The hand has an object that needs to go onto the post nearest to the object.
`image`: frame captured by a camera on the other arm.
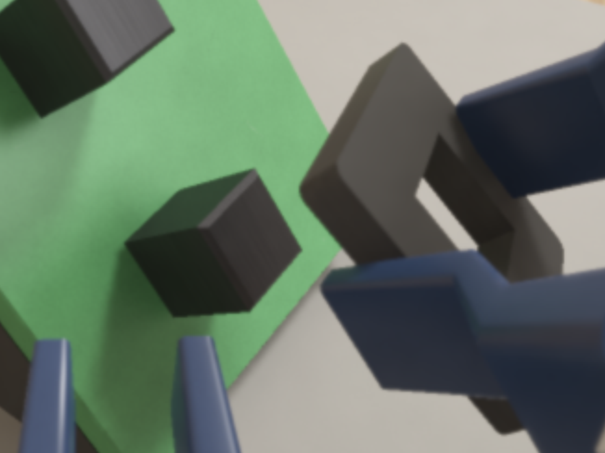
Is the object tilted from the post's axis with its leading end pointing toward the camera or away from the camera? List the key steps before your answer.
If it were straight, the object would be seen about 58° from end-on
It's seen about 67° from end-on
Its rear end leans 67 - 58 = 9° away from the camera, so its leading end points toward the camera
=> Toward
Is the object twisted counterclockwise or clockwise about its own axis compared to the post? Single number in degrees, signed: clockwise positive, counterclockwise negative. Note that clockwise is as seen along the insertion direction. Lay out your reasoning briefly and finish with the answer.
Across its leading end, its midline runs from (337, 118) to (518, 340)
Matched to the post, that would run from (338, 116) to (517, 342)
So it's rolled about 1° counterclockwise
=> -1
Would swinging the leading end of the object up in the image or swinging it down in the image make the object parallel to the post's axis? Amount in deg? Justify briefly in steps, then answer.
Leading end at (430, 232)
10 mm back along its center line: (483, 206)
If it were straight, that would be at (484, 224)
The difference has a component of 17.8 px up in the image
At about 5.9 px/mm, that's 17.8 / 5.9 = 3.0 mm
Its rear end leans asin(3.0 / 10) = 17° that way, so its leading end points down in the image
=> 17° up
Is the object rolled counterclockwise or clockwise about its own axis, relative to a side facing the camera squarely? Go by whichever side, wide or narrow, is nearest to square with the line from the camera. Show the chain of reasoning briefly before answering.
Across its leading end, its midline runs from (337, 118) to (518, 340)
Square to the camera, that would run from (358, 103) to (506, 368)
So it's rolled about 23° counterclockwise
=> Counterclockwise
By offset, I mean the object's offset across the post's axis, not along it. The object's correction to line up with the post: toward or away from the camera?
Toward
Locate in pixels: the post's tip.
(257, 238)
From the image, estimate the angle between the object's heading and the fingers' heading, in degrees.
18
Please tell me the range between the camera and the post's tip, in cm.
17.3 cm
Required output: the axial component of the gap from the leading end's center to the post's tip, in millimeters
39.9
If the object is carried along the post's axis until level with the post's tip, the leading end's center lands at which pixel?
(266, 257)
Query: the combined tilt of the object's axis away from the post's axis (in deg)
19
